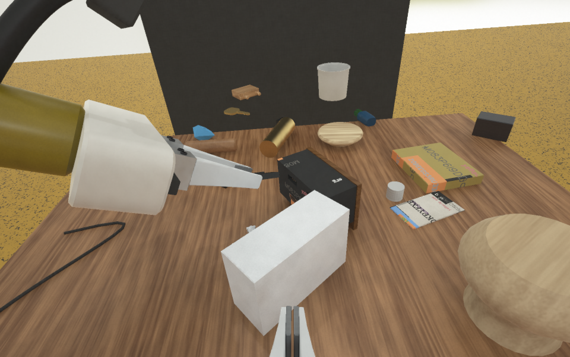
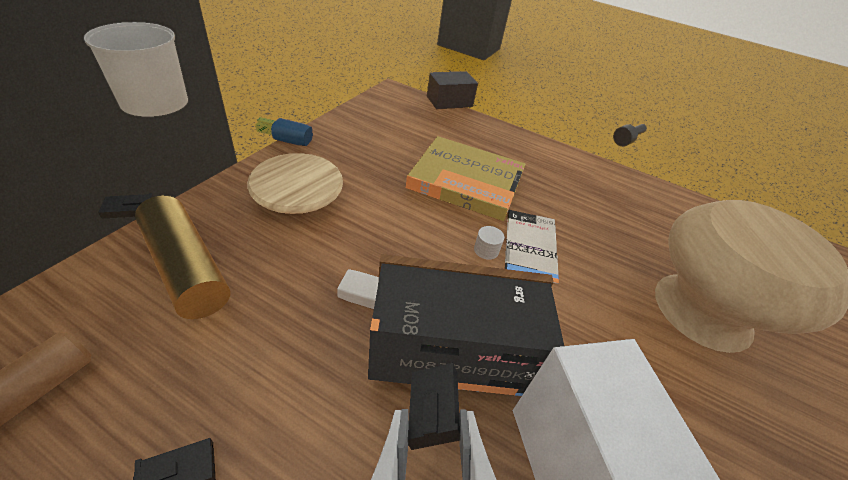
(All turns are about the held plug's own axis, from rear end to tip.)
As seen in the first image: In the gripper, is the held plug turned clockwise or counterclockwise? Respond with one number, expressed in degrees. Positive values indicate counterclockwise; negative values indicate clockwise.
+20

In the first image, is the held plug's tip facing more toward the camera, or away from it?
away
